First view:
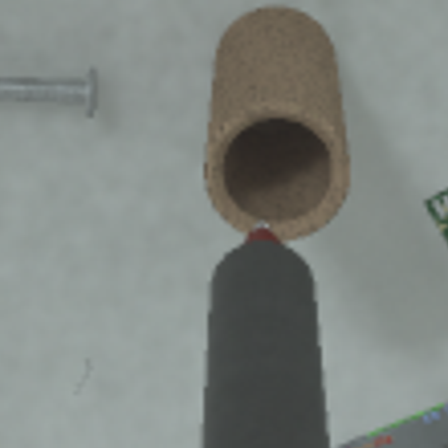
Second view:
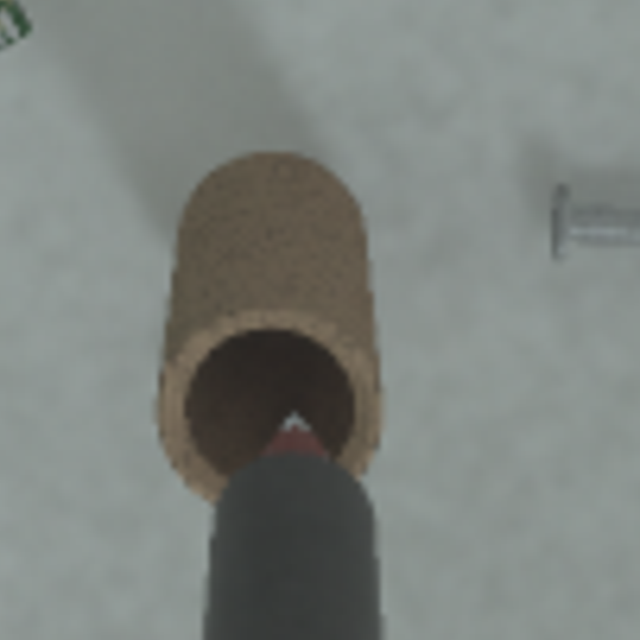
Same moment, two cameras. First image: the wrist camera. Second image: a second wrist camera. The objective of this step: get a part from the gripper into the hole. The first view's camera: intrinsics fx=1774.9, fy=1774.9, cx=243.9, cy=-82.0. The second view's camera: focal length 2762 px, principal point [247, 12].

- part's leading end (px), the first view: [261, 225]
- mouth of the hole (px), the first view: [277, 174]
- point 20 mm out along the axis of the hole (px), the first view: [278, 223]
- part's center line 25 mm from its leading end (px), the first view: [262, 293]
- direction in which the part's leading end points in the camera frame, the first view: [0.00, -0.19, 0.98]
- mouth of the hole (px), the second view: [270, 414]
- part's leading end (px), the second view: [295, 422]
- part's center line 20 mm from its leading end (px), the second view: [294, 509]
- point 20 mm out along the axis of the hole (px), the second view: [269, 491]
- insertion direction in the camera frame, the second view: [0.01, -0.22, 0.98]
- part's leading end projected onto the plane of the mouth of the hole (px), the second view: [294, 379]
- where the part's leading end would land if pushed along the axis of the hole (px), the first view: [261, 196]
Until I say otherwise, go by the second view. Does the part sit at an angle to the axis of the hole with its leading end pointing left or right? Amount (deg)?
1° right
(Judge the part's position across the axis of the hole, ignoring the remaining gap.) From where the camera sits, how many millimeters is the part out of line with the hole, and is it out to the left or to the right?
2.5 mm, to the right
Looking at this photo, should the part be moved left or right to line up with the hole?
It should be moved left.
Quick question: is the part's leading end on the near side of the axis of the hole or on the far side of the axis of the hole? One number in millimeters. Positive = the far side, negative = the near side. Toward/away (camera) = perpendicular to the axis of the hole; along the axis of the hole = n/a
-3.7
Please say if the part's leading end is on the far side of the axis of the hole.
no
